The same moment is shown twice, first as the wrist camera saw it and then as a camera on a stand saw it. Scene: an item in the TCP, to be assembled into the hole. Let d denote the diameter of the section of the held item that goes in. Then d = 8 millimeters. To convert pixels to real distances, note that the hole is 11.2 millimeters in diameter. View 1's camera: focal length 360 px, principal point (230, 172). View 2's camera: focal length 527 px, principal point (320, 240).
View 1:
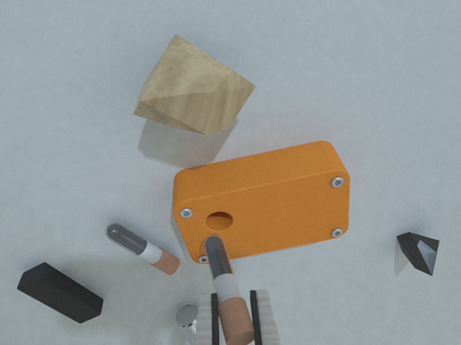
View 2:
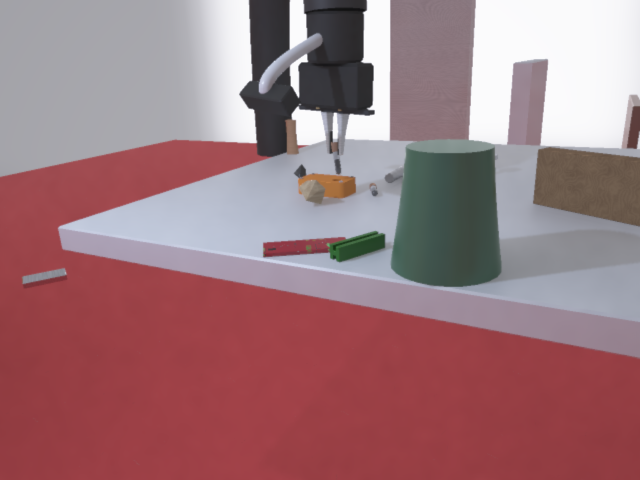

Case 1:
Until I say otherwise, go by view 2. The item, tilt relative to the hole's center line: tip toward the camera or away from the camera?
Toward
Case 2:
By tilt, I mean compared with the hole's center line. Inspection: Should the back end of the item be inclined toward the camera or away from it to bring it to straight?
The back end should be inclined 7° toward the camera.
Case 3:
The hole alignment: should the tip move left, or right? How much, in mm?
2.8 mm left
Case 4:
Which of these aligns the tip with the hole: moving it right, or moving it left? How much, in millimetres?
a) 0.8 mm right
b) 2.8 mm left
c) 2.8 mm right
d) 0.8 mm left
b
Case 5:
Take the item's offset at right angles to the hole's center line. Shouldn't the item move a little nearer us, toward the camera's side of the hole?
No
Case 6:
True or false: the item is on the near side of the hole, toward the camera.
True
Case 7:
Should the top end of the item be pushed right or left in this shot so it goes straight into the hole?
Right.
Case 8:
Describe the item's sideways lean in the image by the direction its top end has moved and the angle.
Left, 6°
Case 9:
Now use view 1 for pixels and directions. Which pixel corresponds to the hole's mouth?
(219, 222)
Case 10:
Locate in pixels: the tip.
(211, 236)
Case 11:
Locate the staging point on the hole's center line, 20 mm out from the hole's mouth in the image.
(223, 262)
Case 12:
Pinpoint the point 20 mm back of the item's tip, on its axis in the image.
(224, 279)
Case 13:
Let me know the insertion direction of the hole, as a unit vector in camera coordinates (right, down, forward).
[-0.10, -0.62, 0.77]
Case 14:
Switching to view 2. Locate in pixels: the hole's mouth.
(337, 179)
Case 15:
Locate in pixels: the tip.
(339, 174)
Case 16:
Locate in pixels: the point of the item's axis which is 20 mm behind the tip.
(336, 159)
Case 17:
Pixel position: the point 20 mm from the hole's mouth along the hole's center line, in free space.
(336, 164)
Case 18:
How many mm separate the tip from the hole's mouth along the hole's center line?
7.2 mm
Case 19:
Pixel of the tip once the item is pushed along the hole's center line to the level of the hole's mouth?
(339, 180)
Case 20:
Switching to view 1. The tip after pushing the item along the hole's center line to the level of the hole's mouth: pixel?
(210, 223)
